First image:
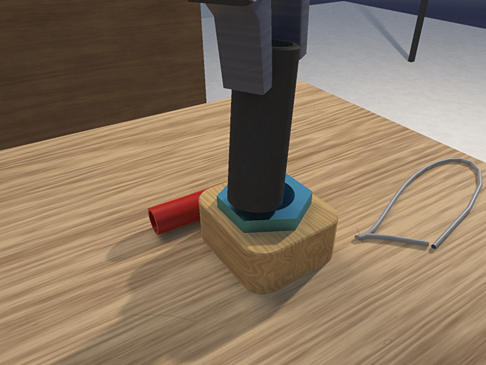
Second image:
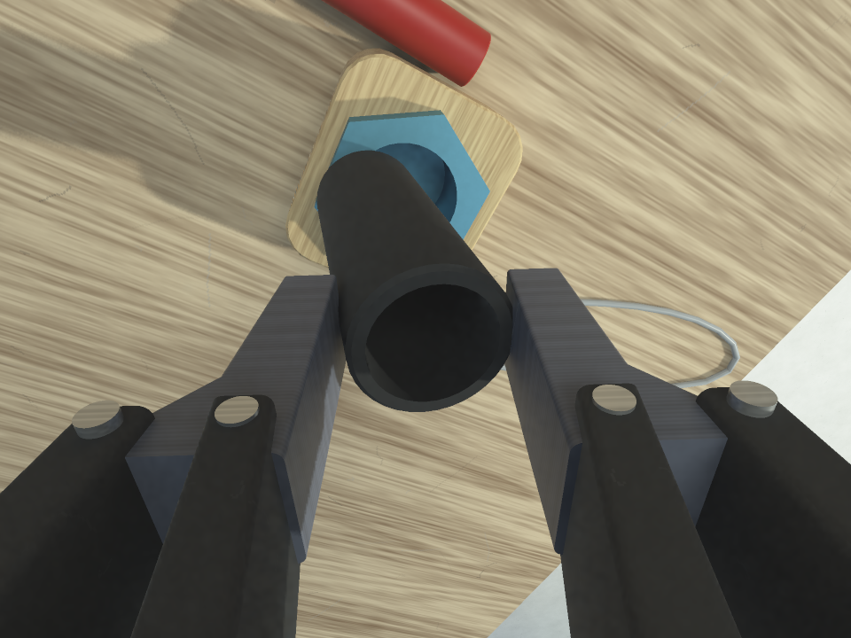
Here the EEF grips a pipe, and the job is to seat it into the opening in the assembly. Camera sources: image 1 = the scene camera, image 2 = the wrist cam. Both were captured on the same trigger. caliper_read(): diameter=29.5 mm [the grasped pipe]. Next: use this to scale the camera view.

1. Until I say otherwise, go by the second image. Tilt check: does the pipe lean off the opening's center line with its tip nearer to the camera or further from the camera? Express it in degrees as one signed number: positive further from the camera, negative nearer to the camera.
-1

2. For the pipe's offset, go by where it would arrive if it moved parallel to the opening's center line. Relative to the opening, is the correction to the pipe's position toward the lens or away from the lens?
Away from the lens

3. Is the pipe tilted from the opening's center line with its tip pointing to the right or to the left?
left

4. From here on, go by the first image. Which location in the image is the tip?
(254, 198)

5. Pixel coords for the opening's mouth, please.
(265, 193)

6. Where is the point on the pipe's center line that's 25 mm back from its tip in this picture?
(258, 154)

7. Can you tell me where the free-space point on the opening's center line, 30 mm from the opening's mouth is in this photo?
(266, 145)

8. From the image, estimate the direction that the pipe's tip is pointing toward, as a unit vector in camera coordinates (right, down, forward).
[-0.06, 0.89, 0.46]

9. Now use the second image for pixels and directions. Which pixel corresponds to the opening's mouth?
(403, 199)

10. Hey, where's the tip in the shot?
(368, 201)

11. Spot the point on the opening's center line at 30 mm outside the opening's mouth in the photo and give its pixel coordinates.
(412, 235)

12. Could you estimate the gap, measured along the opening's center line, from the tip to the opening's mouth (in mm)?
3

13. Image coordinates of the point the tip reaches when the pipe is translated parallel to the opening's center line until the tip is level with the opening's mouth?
(367, 198)

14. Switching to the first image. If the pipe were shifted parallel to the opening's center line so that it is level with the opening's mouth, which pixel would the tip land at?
(254, 203)
